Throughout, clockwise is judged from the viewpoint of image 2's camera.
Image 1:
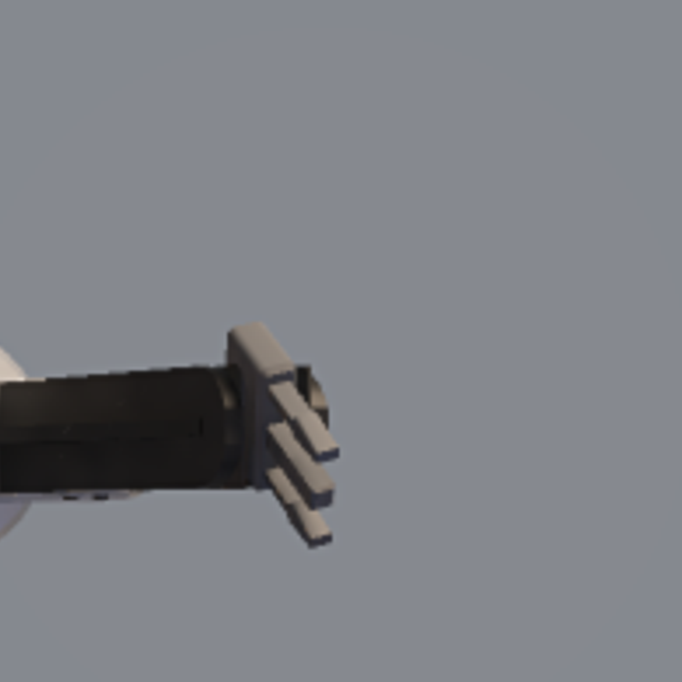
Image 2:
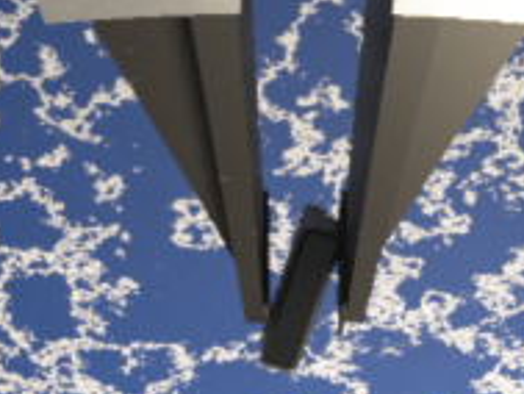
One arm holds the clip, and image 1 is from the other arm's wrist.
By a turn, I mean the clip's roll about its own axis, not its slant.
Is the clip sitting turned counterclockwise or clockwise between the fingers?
Clockwise
